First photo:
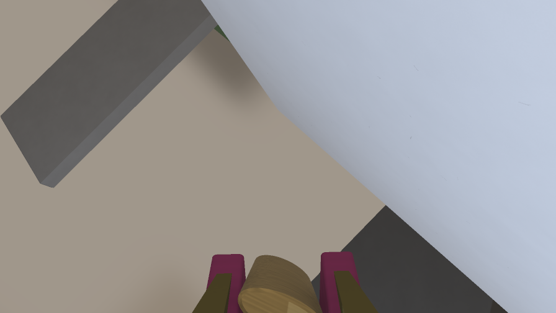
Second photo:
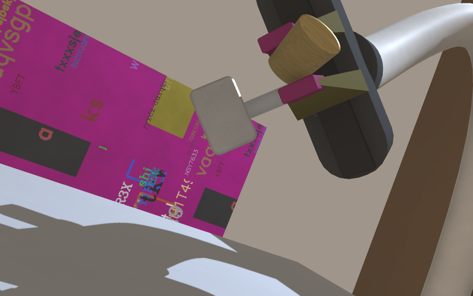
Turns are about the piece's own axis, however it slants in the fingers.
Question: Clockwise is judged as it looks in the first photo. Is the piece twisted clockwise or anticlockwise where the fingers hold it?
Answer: clockwise
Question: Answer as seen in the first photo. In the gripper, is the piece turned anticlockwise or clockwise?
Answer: clockwise
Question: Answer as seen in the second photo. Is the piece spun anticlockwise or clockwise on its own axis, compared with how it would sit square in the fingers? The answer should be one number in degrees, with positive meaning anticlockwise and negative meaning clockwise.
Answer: 26
